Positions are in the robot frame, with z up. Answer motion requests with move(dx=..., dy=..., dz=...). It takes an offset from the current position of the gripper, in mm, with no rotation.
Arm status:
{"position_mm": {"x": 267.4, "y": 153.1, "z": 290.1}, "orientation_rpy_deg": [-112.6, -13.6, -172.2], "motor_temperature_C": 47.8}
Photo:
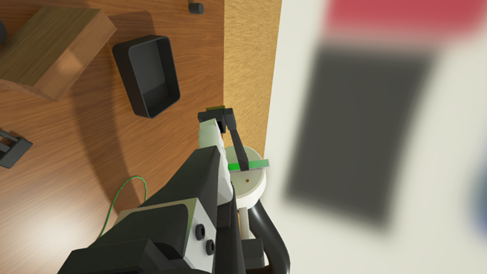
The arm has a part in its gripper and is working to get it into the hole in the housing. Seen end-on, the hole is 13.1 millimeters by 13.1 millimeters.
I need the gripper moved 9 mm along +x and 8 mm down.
move(dx=9.0, dy=0.0, dz=-8.0)
